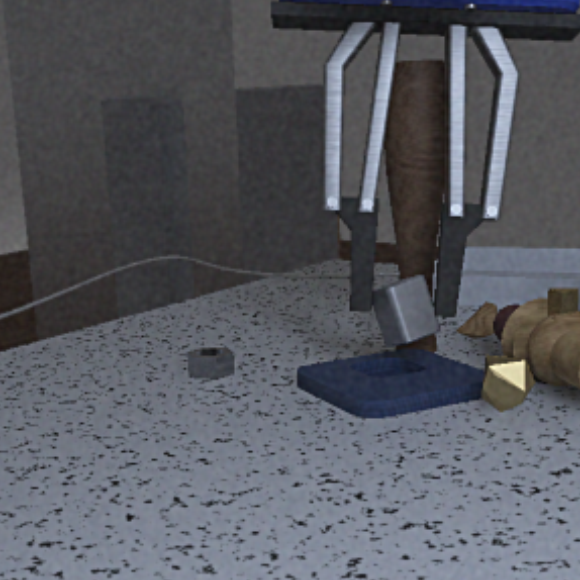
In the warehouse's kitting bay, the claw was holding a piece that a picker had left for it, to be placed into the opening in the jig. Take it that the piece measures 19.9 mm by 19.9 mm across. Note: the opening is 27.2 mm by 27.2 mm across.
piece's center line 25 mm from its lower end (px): [395, 284]
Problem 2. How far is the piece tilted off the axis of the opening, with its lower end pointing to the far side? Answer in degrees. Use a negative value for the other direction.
-8
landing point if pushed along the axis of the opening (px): [413, 360]
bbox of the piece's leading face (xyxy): [386, 330, 441, 347]
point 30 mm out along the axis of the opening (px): [386, 299]
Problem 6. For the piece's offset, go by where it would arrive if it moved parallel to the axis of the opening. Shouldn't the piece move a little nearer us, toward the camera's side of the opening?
Yes
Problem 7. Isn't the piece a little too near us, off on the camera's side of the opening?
No
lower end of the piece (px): [413, 339]
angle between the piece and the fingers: 23°
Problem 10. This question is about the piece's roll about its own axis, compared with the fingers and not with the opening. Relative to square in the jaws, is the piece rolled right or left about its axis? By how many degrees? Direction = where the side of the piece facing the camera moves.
right, 27°
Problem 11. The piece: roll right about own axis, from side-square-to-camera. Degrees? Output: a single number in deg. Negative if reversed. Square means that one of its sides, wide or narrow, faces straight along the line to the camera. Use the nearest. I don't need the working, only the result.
30
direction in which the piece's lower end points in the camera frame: [0.33, 0.94, 0.11]
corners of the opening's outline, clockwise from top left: [344, 365], [396, 356], [431, 369], [377, 379]
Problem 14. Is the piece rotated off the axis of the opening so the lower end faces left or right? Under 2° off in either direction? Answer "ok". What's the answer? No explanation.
right
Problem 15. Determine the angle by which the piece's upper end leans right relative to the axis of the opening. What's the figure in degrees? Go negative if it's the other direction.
-18
